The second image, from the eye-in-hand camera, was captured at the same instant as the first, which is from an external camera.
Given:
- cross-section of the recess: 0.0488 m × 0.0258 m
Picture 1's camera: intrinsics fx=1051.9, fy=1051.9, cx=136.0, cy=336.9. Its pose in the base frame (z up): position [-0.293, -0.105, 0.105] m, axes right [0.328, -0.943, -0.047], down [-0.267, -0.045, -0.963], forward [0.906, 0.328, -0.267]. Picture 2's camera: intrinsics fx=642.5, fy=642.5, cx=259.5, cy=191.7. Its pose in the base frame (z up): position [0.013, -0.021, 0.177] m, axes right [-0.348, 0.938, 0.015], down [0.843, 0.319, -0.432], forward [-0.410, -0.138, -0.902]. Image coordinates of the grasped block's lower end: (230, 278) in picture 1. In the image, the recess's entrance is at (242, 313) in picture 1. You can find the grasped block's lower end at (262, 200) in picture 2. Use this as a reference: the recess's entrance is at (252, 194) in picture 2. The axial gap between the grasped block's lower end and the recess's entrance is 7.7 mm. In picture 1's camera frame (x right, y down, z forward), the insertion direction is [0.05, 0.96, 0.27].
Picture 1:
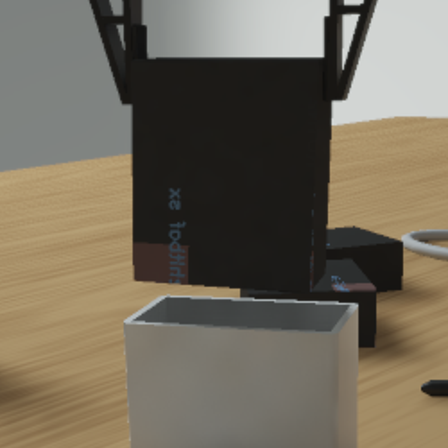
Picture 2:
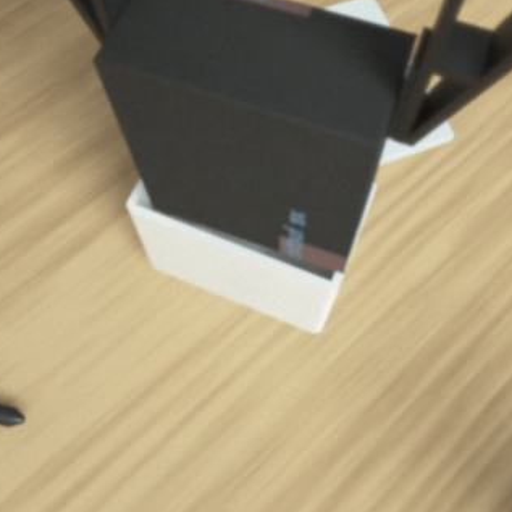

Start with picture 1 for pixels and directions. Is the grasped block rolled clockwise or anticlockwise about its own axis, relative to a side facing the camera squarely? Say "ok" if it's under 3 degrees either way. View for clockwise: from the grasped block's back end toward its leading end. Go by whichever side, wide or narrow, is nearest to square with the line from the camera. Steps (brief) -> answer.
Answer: Across its leading end, its midline runs from (148, 272) to (315, 284)
Square to the camera, that would run from (144, 277) to (317, 279)
So it's rolled about 14° clockwise
Final answer: Clockwise
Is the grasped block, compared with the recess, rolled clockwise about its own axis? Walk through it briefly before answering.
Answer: Across its leading end, its midline runs from (148, 272) to (315, 284)
Matched to the recess, that would run from (149, 272) to (315, 284)
So it's rolled about 2° anticlockwise
Final answer: No
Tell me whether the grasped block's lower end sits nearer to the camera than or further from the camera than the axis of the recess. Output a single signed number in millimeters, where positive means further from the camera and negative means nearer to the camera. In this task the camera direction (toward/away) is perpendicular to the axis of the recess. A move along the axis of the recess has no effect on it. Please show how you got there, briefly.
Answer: Picture 1: leading end at (230, 278), recess at (242, 313)
Picture 2: leading end at (262, 200), recess at (252, 194)
Let g be the gap along the axis, d the offset away from picture 1's camera, and s the offset to the right in picture 1
s ≈ -2.8 mm
In picture 1 it looks 8.7 mm out along the axis: 0.97 g + 0.25 d = 8.7
In picture 2 it looks -1.2 mm out along the axis: 0.43 g - 0.9 d + 0.09 s = -1.2
Solving: g = 7.7 mm, d = 4.8 mm
Final answer: 4.8
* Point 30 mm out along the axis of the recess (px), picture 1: (239, 191)
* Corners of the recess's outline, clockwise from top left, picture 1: (130, 321), (166, 296), (350, 304), (330, 331)
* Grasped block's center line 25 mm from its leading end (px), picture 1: (231, 177)
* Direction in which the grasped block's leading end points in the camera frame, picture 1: [0.01, 0.96, 0.28]
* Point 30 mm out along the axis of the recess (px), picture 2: (253, 128)
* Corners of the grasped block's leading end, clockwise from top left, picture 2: (192, 135), (368, 192), (341, 272), (156, 208)
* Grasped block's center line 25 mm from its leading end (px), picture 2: (260, 142)
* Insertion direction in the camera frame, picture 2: [-0.01, 0.43, 0.90]
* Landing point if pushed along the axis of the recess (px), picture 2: (262, 214)
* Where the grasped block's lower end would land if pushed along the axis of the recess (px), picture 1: (230, 308)
